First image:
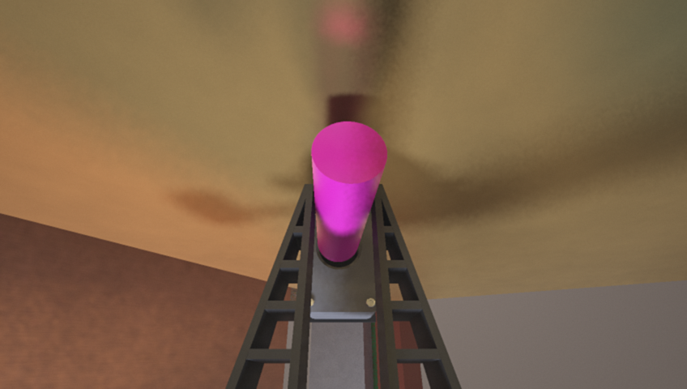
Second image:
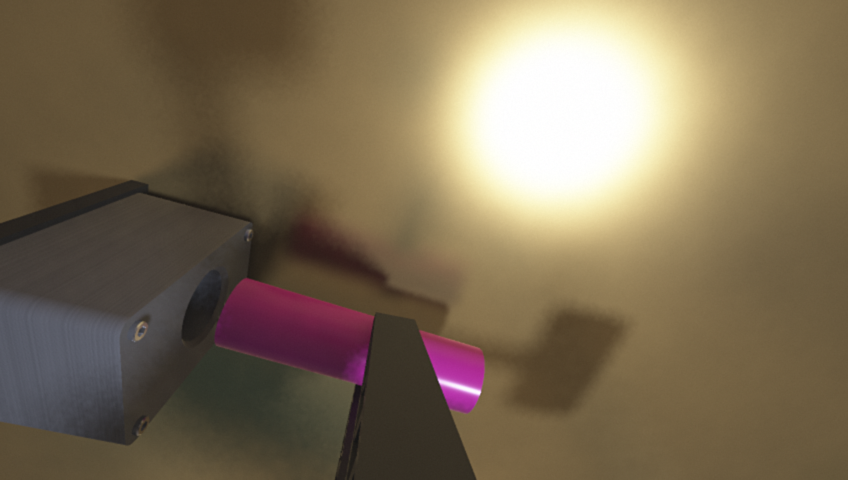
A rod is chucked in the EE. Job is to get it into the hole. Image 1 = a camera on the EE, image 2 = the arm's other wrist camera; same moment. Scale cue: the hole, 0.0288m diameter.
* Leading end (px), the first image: (338, 241)
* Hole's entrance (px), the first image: (339, 246)
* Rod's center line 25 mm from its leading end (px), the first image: (339, 228)
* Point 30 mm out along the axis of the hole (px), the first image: (338, 231)
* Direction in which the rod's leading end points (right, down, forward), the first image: [-0.06, 0.47, 0.88]
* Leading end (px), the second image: (233, 311)
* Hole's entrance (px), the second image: (207, 306)
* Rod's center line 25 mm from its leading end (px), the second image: (295, 329)
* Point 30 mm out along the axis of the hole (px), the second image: (283, 324)
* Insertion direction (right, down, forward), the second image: [-0.96, -0.26, -0.11]
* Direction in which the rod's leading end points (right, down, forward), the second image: [-0.94, -0.32, -0.13]
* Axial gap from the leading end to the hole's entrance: 10.3 mm
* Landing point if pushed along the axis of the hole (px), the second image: (207, 305)
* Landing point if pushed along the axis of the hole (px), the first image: (338, 246)
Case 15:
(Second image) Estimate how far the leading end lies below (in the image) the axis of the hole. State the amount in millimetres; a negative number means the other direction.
-0.4
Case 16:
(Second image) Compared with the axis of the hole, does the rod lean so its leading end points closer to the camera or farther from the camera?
Closer
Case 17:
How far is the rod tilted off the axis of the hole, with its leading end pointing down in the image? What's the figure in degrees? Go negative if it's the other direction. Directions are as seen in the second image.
-3
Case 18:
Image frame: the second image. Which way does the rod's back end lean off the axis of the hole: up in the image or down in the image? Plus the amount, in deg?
3 deg down
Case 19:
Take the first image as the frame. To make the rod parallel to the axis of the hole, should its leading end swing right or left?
Right
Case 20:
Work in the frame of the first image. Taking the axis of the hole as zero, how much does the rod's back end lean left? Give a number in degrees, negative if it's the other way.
-3
